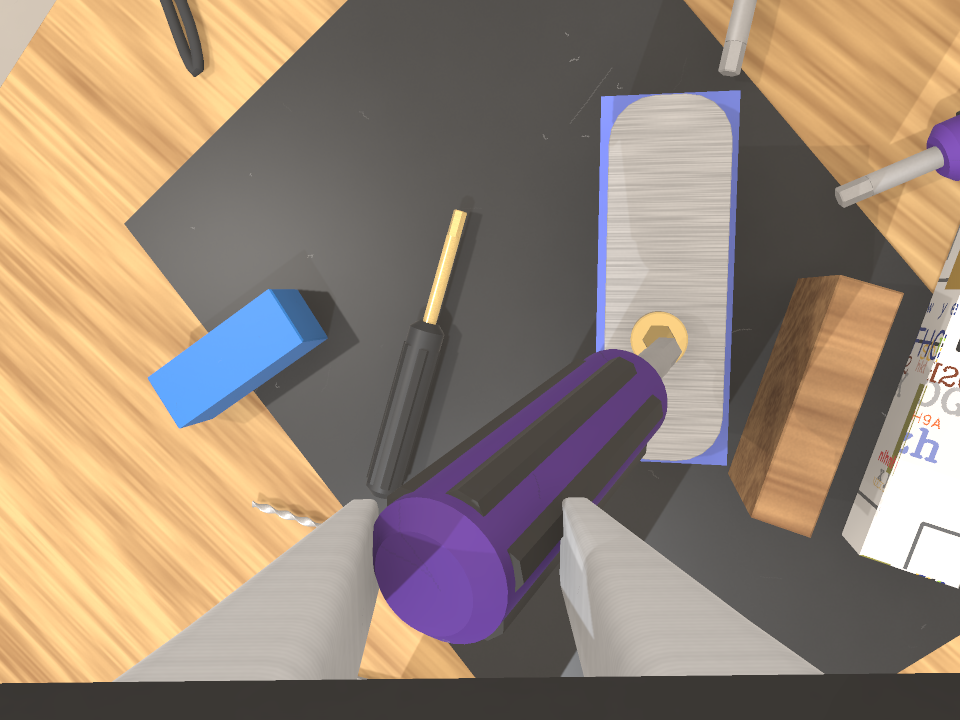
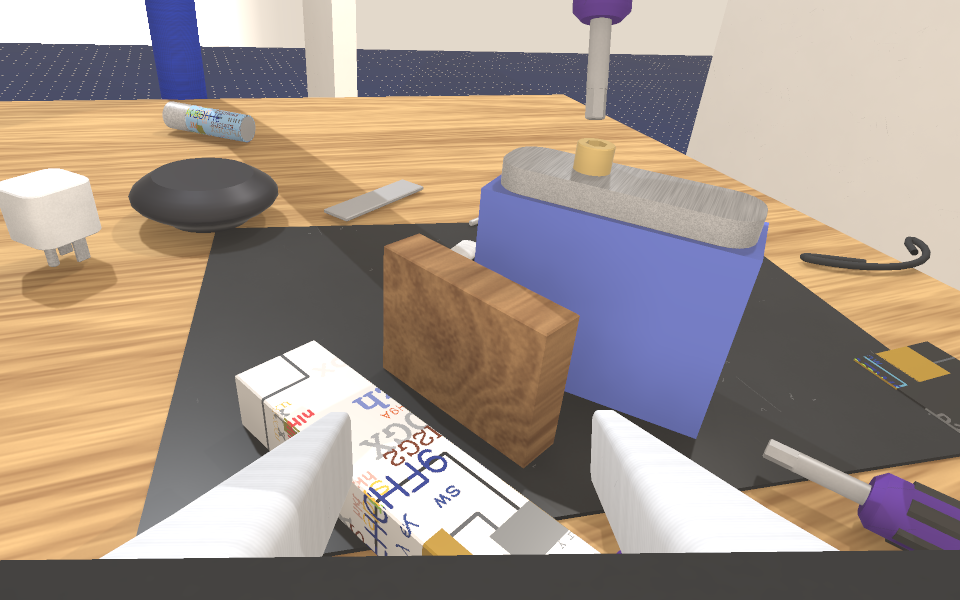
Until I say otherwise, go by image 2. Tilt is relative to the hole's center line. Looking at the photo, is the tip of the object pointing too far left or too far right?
It's pointing too far right.

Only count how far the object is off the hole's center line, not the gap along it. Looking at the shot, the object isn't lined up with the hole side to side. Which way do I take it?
Right

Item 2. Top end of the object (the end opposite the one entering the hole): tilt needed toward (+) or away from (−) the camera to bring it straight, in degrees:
20°

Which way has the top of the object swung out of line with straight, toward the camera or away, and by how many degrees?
Away from the camera, 20°

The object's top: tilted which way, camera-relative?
Away from the camera.

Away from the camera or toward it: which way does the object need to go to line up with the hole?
away
